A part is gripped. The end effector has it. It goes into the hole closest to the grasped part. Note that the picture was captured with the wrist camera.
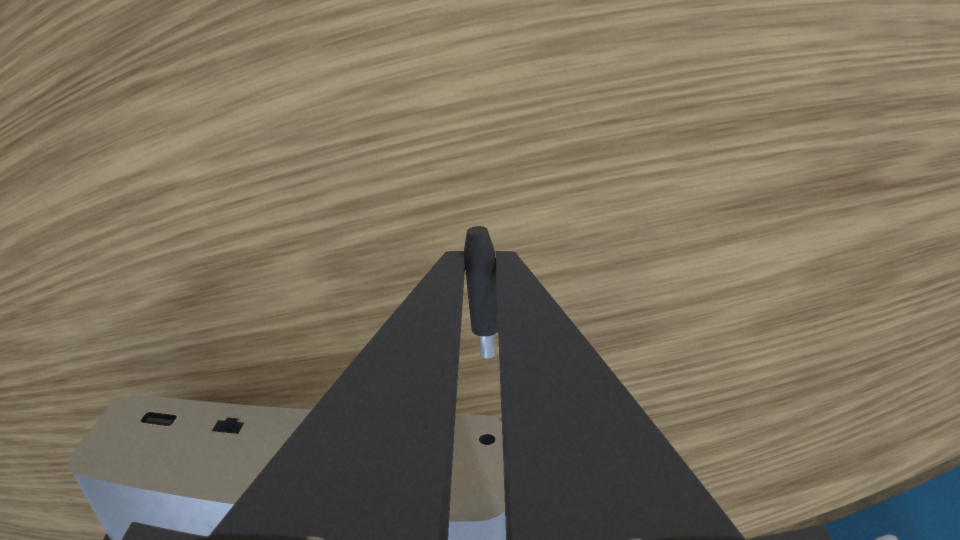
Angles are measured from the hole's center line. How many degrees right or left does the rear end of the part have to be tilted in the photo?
4° right.
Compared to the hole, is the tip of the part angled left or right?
Right.
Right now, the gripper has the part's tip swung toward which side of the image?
Right
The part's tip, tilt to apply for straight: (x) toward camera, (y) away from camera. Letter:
x
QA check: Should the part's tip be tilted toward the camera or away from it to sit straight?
The tip should be tilted 4° toward the camera.
